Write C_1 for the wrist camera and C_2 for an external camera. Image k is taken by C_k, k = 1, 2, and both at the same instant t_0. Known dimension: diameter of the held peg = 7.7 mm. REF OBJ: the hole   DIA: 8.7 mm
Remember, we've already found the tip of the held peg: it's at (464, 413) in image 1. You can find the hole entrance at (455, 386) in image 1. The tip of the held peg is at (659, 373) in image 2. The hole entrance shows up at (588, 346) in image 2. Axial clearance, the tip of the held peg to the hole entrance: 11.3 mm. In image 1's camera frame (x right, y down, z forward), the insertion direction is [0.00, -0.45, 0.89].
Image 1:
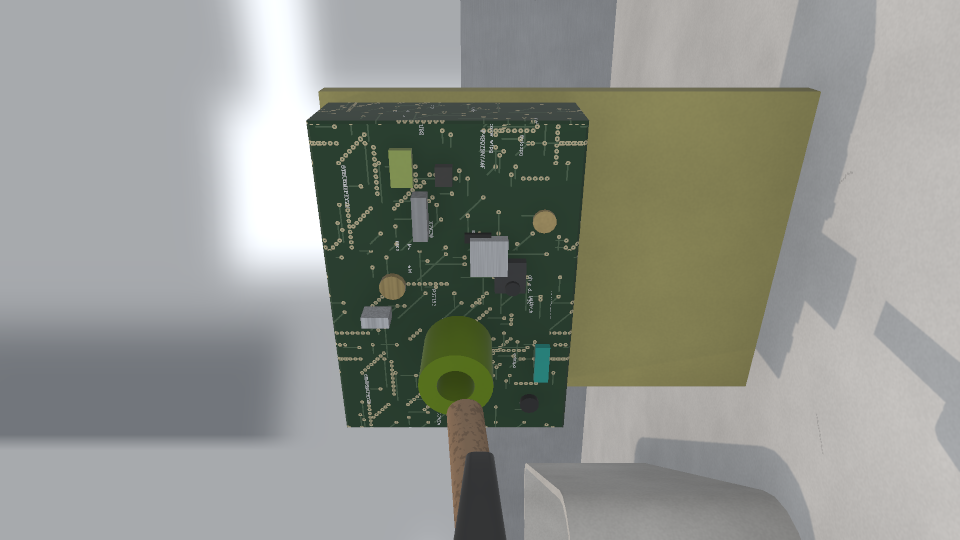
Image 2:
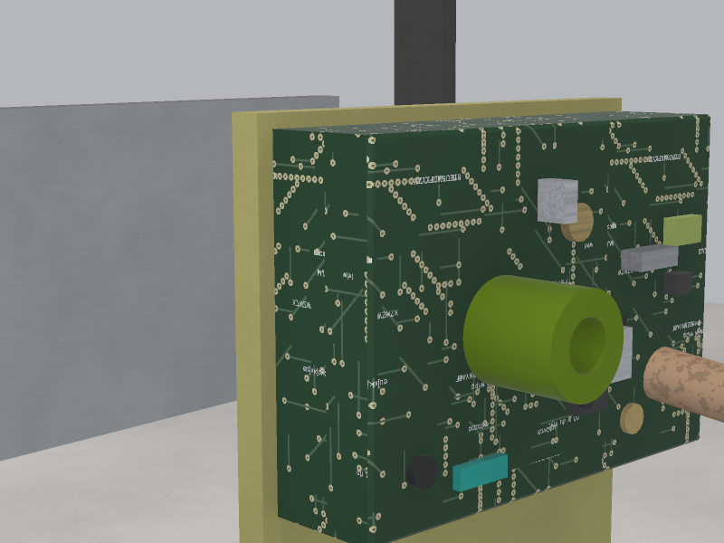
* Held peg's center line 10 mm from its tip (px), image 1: (468, 447)
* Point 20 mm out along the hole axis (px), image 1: (451, 449)
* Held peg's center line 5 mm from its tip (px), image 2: (689, 382)
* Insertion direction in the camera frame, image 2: [-0.68, -0.11, 0.72]
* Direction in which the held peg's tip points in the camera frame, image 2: [-0.68, -0.21, 0.70]
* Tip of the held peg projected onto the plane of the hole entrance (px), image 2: (595, 360)
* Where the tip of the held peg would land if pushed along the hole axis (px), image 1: (466, 380)
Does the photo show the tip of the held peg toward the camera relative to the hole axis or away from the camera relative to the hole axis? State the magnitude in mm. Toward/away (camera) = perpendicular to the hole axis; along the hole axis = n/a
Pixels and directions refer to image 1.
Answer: Toward, 1.9 mm
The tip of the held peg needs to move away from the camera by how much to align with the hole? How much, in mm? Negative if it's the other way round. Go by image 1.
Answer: 1.9
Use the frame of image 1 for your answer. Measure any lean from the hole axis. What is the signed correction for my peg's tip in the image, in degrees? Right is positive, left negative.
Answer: 6°
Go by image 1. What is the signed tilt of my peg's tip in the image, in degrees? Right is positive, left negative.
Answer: -6°
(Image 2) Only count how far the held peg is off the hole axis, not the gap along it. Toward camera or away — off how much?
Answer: 2.4 mm away from the camera.
